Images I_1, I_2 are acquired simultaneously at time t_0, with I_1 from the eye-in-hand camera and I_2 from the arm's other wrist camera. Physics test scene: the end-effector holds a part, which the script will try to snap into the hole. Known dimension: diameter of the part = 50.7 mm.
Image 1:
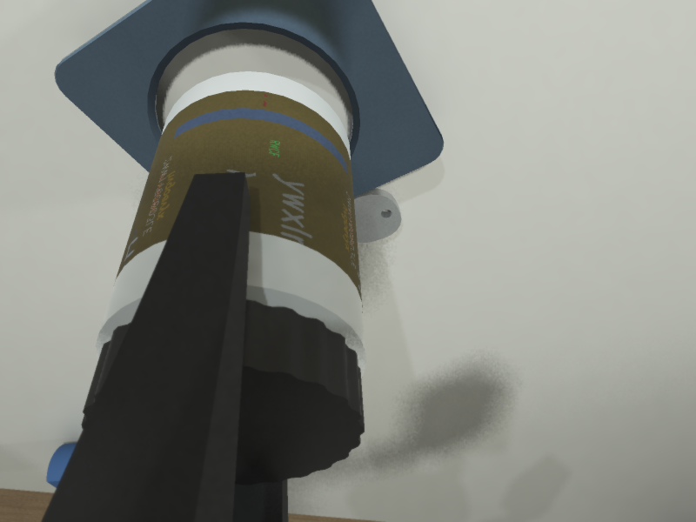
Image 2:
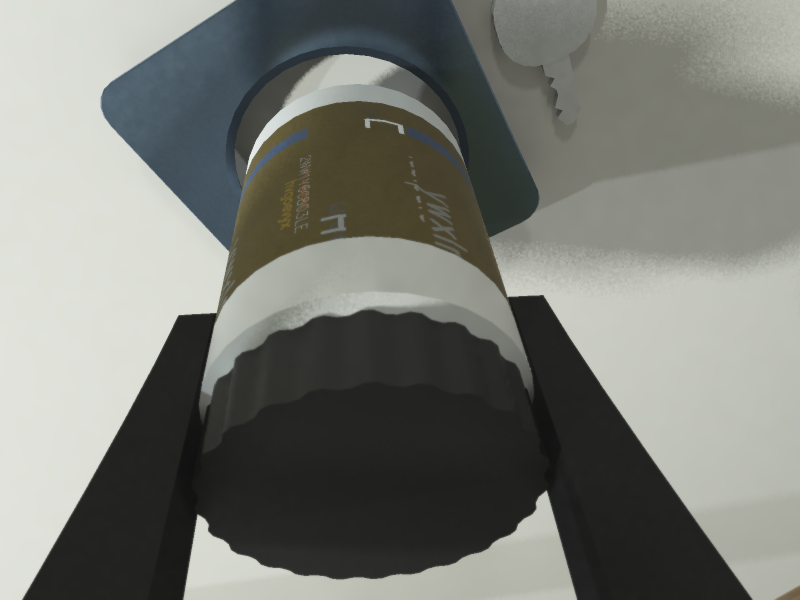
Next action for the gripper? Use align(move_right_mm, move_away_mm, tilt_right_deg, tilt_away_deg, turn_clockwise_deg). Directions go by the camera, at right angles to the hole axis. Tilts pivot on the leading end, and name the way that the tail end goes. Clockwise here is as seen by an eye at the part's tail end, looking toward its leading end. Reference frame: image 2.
align(-1.7, 1.2, 0, 0, 0)
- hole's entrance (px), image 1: (256, 126)
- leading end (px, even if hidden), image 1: (258, 152)
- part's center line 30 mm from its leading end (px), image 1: (250, 228)
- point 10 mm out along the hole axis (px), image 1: (253, 147)
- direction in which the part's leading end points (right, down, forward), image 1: [-0.04, -0.74, 0.67]
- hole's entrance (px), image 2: (349, 169)
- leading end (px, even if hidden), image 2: (357, 186)
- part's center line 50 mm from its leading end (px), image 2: (365, 335)
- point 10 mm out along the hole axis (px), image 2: (350, 190)
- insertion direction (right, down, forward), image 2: [-0.08, -0.66, 0.75]
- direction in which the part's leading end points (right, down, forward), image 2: [-0.08, -0.66, 0.75]
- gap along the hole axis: 10 mm
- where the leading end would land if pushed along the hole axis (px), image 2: (356, 164)
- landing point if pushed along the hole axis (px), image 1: (261, 131)
